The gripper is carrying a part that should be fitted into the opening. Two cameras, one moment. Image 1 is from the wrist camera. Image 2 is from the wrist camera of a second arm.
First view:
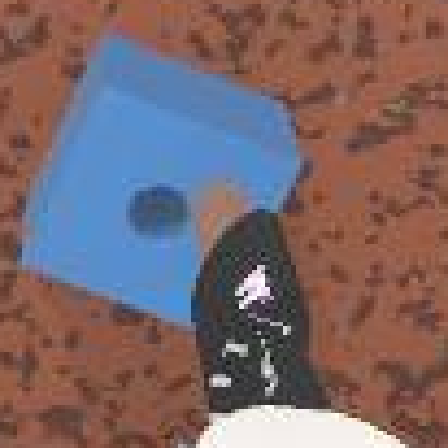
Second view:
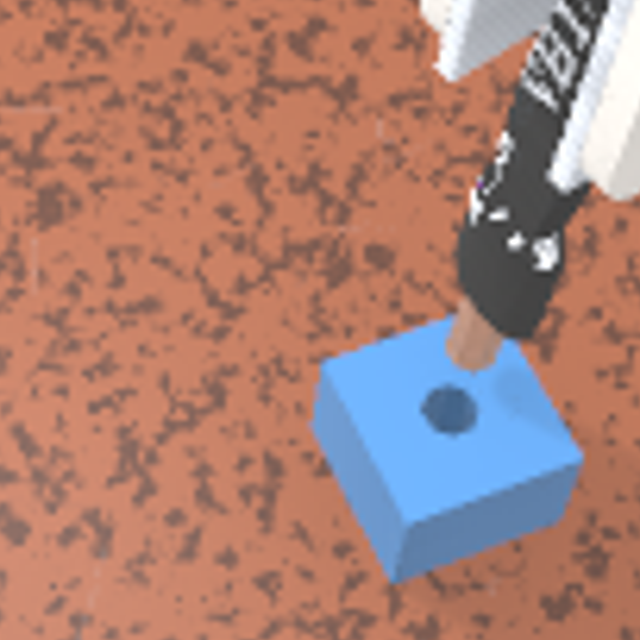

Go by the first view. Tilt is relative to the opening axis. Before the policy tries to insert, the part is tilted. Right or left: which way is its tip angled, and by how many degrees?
Left, 2.5 degrees
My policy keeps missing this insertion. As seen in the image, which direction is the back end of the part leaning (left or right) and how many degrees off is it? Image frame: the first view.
Right, 2.5 degrees
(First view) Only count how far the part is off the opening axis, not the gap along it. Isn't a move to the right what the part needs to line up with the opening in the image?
No
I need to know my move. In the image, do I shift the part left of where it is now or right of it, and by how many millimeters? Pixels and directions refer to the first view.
Left of it, 5.5 mm
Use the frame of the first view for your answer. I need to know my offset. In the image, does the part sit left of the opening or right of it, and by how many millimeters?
Right of it, 5.5 mm
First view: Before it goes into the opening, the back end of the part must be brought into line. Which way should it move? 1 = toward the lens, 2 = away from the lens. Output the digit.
1
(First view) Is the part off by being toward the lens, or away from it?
Toward the lens, 1.6 mm.
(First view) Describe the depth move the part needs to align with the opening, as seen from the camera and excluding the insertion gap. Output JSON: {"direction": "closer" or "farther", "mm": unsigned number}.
{"direction": "farther", "mm": 1.6}
